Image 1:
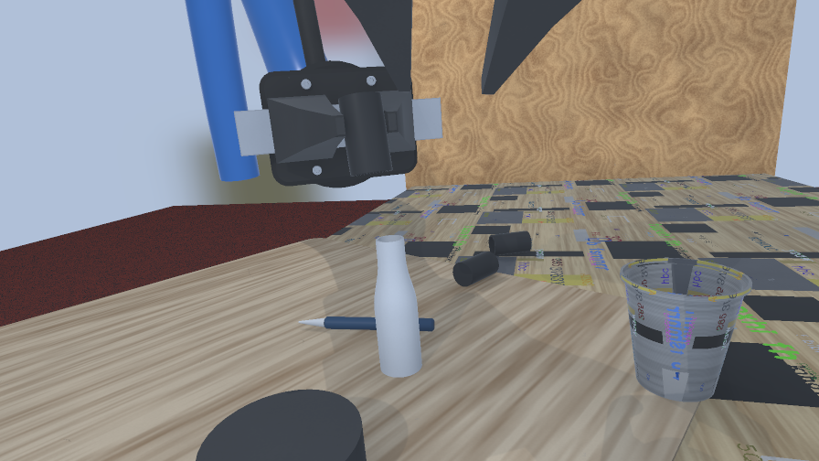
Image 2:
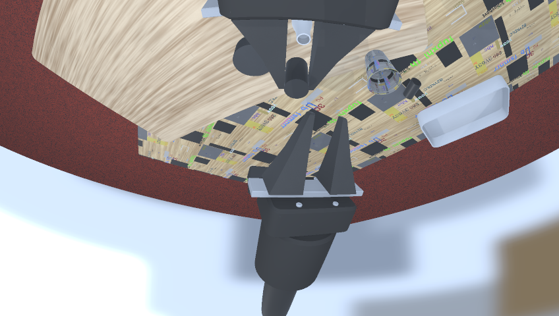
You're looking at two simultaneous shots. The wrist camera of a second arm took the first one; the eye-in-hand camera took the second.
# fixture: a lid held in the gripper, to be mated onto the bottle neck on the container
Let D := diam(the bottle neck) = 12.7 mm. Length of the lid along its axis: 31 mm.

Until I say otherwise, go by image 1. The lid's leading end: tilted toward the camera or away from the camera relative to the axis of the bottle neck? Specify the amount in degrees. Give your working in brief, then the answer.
If it were straight, the lid would be seen about 84° from end-on
It's seen about 91° from end-on
Its rear end leans 91 - 84 = 7° away from the camera, so its leading end points toward the camera
Final answer: toward, 7 degrees
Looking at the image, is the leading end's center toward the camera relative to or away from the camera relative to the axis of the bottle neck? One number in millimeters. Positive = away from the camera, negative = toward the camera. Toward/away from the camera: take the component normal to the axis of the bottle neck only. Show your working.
Image 1: leading end at [371, 173], bottle neck at [389, 238]
Image 2: leading end at [296, 66], bottle neck at [303, 39]
Let g be the gap along the axis, d the offset away from image 1's camera, and s the offset to the right in image 1
s ≈ -4.9 mm
In image 1 it looks 27.1 mm out along the axis: 0.97 g + 0.25 d = 27.1
In image 2 it looks 21.2 mm out along the axis: 0.55 g - 0.79 d + 0.29 s = 21.2
Solving: g = 29.9 mm, d = -7.8 mm
Final answer: -7.8
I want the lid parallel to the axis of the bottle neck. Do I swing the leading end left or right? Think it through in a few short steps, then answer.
Leading end at [371, 173]
30 mm back along its center line: [359, 98]
If it were straight, that would be at [364, 96]
The difference has a component of 4.6 px left
At about 2.54 px/mm, that's 4.6 / 2.54 = 1.8 mm
Its rear end leans asin(1.8 / 30) = 3° that way, so its leading end points right
Final answer: left
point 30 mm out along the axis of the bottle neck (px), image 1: [383, 170]
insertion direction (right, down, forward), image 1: [0.08, 0.97, 0.25]
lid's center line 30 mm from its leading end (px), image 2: [296, 88]
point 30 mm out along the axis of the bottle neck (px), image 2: [305, 60]
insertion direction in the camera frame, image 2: [0.03, -0.89, 0.45]
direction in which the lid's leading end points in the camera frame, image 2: [0.06, -0.82, 0.57]
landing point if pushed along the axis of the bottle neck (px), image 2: [295, 45]
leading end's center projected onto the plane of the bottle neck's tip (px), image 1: [378, 244]
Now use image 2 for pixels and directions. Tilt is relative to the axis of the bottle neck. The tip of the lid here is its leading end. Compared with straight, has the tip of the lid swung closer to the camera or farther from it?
farther
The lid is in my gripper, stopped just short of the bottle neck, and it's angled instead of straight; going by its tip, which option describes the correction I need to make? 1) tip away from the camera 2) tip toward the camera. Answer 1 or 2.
2
